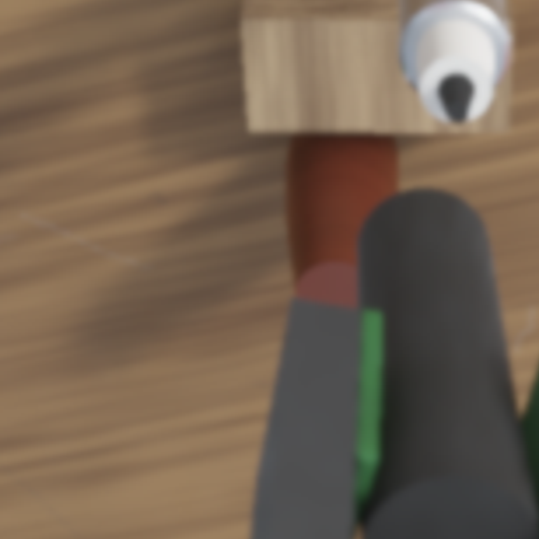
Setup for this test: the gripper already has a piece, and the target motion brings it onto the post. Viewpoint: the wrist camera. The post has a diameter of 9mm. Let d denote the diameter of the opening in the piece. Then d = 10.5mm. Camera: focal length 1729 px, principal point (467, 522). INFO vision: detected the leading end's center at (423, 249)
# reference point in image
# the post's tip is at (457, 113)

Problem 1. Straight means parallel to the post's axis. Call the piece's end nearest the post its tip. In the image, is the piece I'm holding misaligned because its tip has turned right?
No
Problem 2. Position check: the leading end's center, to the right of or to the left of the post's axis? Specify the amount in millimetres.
4.0 mm left
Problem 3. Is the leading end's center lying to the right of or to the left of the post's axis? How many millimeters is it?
4.0 mm left
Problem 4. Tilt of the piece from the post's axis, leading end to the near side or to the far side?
far side
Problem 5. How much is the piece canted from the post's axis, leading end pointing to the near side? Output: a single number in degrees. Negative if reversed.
-8
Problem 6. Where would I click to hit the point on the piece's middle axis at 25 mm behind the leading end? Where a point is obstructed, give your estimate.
(434, 369)
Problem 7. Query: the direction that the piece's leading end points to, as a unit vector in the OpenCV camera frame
[-0.06, -0.54, 0.84]
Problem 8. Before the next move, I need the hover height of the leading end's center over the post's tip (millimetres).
29.2
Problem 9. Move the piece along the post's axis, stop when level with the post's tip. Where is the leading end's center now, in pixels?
(420, 106)
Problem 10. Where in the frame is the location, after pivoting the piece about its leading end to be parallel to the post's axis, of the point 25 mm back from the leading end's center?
(425, 404)
